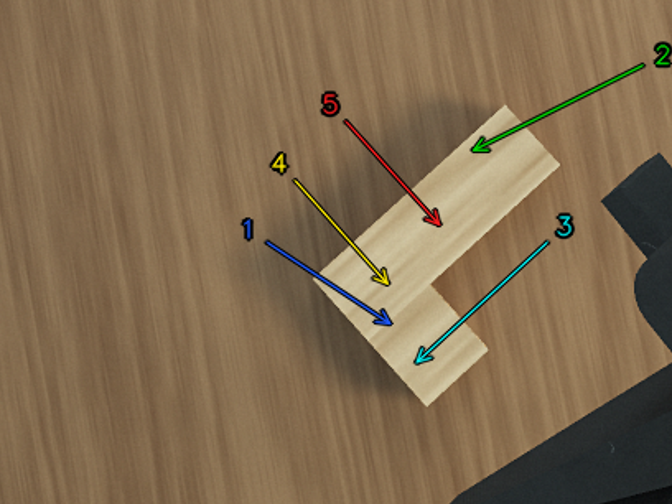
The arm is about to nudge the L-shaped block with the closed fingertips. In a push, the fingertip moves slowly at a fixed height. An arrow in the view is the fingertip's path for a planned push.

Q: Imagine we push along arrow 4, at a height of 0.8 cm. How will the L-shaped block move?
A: It slides, and turns counterclockwise by about 15° (seen from above).
